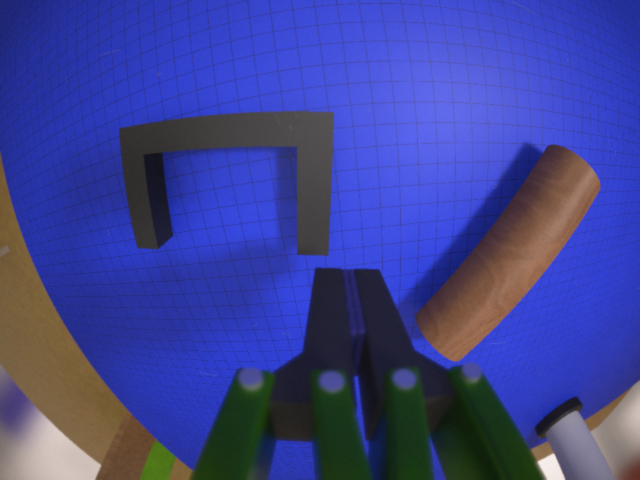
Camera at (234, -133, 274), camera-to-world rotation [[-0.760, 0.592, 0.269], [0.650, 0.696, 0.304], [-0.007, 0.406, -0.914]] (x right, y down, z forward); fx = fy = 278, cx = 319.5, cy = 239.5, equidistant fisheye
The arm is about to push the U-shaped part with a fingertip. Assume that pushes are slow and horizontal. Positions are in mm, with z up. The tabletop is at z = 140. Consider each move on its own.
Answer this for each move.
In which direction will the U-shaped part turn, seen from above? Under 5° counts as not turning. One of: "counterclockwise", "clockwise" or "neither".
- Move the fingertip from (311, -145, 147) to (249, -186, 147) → clockwise
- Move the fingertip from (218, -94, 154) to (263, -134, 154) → neither
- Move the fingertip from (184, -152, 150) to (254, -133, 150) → clockwise
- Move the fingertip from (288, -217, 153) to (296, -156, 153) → counterclockwise
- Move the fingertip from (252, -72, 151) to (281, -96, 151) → clockwise
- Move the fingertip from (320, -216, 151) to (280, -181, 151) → clockwise
